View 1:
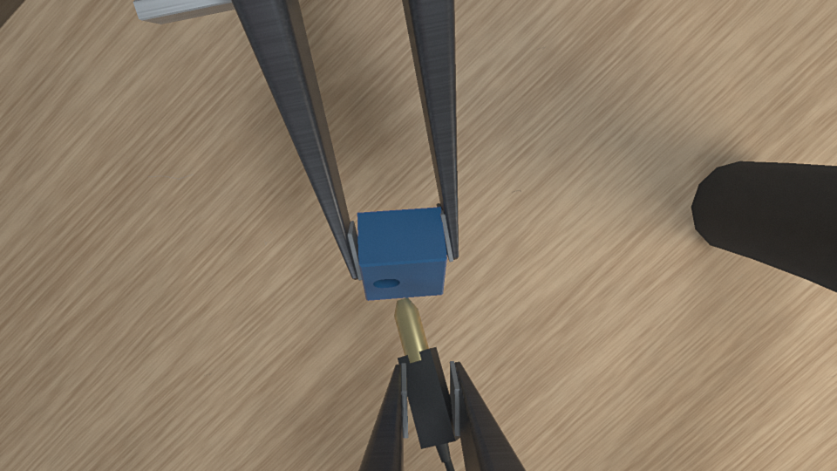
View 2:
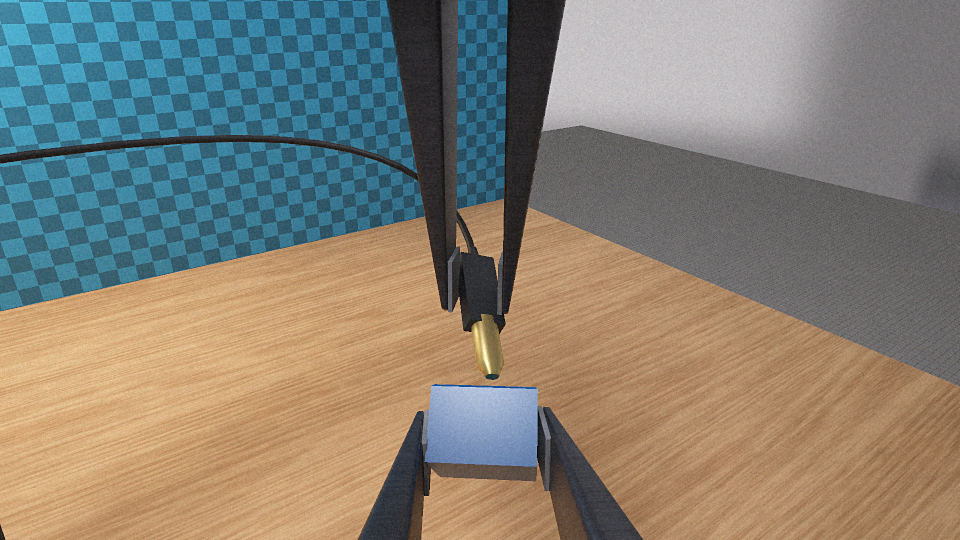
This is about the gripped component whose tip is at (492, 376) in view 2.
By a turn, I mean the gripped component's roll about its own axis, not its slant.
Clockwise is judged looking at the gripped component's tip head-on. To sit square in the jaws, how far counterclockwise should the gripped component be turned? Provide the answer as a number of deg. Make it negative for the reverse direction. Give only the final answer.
+24
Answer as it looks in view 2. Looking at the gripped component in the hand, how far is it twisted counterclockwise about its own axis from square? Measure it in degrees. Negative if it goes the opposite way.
-24
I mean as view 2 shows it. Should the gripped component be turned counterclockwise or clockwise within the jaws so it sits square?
counterclockwise
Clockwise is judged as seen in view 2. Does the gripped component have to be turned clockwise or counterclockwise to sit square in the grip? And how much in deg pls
counterclockwise, 24°
